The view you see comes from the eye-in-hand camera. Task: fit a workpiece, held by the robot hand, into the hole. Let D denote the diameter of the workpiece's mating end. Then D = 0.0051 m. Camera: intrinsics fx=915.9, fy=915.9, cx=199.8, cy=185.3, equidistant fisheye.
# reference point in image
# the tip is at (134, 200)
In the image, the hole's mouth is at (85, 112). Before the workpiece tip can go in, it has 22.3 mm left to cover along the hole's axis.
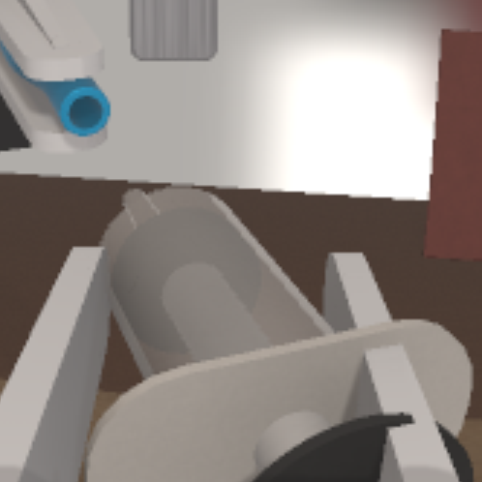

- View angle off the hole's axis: 21°
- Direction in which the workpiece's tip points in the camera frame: [-0.31, -0.38, 0.87]
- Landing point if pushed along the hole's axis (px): (105, 154)
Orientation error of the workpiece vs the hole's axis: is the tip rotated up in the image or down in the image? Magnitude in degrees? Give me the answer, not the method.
0°
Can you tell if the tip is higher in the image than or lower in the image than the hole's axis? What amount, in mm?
Lower, 9.0 mm
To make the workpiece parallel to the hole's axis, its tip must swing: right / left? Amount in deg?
0°
